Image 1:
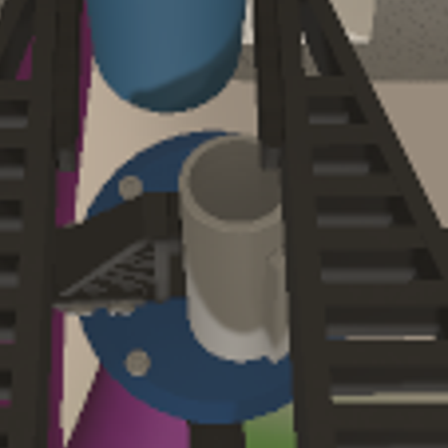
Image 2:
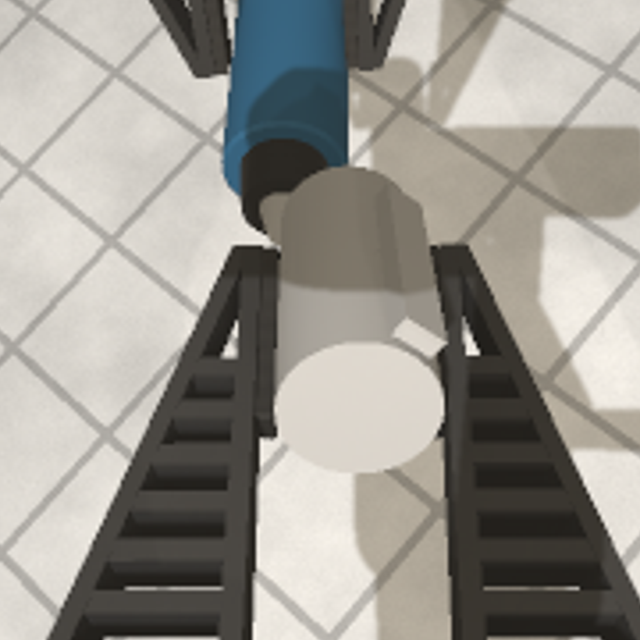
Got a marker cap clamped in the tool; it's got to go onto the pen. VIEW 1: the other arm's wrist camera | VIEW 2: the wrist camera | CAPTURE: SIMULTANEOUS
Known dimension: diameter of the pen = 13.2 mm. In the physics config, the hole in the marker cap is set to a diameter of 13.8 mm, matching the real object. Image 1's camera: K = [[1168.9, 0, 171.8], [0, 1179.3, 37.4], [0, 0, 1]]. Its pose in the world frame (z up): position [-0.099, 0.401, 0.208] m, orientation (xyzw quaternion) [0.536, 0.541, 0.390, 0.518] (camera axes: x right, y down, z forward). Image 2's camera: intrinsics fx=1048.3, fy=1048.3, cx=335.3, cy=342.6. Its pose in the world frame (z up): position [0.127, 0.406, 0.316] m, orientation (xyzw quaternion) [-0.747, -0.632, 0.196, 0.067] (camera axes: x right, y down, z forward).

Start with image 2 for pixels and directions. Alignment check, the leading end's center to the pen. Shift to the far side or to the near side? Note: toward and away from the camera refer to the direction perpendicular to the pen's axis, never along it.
Far side
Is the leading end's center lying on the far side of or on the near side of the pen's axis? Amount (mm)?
Near side, 12 mm
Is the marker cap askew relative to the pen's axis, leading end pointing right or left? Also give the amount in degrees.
Left, 1.0°
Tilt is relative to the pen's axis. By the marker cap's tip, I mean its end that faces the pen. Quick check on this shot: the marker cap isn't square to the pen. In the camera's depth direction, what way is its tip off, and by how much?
Away from the camera, 17.6°
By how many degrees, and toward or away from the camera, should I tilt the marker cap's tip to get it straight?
17.6 degrees, toward the camera.
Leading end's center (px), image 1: (238,180)
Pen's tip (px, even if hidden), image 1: (167,84)
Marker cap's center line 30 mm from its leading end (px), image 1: (239,292)
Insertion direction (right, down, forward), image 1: [0.00, -0.42, -0.91]
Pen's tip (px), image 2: (281,235)
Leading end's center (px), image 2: (347,224)
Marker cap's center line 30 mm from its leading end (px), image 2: (356,370)
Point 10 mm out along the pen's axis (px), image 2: (279,291)
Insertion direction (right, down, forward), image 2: [0.00, -0.80, 0.59]
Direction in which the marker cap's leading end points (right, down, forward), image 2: [-0.02, -0.59, 0.81]
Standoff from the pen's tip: 8 mm
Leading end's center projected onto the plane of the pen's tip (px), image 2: (347,177)
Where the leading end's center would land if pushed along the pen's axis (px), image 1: (241,160)
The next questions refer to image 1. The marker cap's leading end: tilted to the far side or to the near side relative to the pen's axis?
Far side
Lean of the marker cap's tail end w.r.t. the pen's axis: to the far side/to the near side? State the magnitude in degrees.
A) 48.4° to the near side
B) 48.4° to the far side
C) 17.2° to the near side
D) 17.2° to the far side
C
